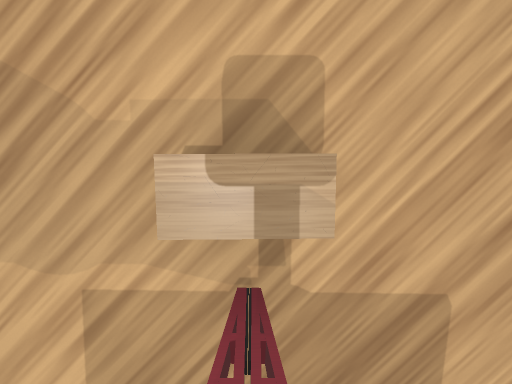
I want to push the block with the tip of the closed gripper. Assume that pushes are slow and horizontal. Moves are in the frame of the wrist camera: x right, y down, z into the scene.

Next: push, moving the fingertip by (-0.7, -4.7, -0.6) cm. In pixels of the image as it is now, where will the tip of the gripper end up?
(231, 186)

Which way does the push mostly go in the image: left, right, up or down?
up

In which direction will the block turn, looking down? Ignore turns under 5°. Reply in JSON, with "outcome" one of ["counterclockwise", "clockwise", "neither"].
{"outcome": "clockwise"}

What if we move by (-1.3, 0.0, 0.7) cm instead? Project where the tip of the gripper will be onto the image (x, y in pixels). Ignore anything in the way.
(221, 289)
